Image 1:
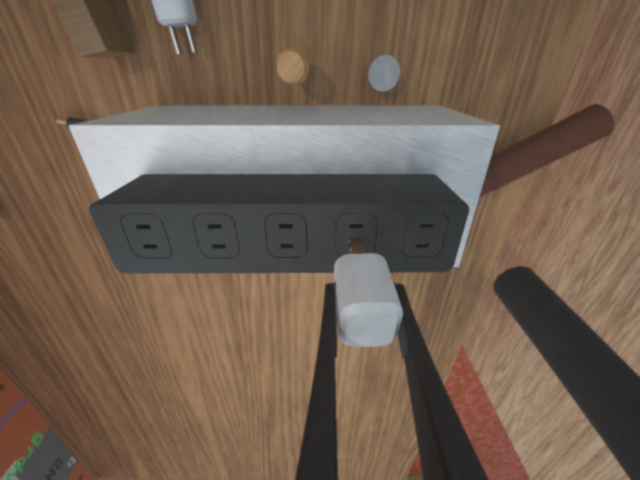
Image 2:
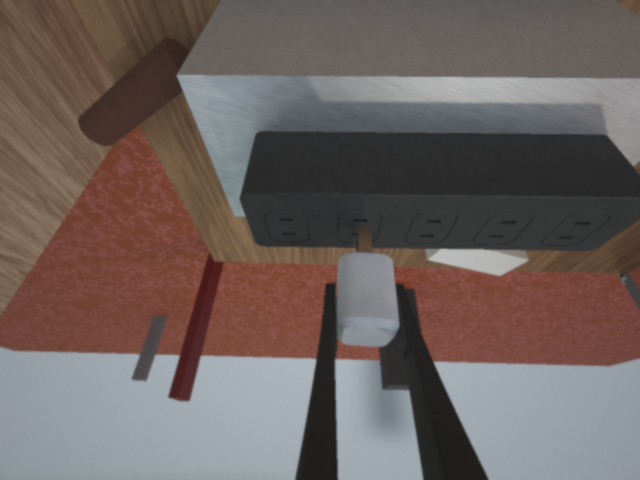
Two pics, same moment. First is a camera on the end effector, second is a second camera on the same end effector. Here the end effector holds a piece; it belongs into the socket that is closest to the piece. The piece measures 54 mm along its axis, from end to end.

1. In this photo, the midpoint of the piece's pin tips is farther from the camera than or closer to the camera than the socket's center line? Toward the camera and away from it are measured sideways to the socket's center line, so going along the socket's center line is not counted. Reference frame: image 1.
Farther
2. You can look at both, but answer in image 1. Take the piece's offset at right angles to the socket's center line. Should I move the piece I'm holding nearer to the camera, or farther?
I should move it nearer.
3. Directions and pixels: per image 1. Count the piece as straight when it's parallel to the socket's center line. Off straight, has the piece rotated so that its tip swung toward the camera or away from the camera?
Toward the camera
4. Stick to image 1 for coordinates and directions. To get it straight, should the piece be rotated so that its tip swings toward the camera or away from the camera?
Away from the camera
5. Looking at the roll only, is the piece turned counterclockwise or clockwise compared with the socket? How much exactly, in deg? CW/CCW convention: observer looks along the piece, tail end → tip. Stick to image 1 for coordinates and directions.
0°
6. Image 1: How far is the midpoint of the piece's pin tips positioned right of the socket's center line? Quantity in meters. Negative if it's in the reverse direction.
-0.002
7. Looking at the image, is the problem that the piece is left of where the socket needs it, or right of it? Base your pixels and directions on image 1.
It's left of it.
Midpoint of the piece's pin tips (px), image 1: (353, 248)
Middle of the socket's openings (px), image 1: (355, 236)
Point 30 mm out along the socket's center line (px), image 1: (362, 268)
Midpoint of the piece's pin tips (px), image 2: (362, 234)
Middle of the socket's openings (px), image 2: (358, 228)
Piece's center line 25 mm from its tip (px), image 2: (364, 275)
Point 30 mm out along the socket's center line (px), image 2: (361, 277)
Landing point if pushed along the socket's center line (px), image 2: (362, 224)
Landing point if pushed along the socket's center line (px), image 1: (352, 242)
